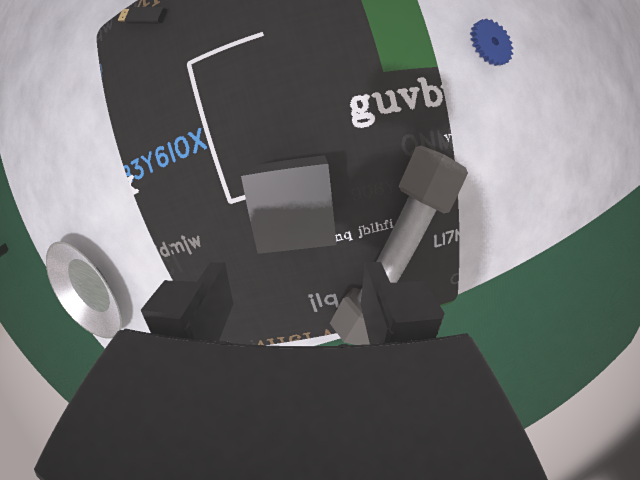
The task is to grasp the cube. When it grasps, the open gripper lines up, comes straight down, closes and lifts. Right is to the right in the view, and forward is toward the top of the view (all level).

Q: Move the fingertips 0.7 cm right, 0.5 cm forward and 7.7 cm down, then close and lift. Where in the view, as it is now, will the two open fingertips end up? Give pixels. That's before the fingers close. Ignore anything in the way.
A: (269, 218) and (354, 218)

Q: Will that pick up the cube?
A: No
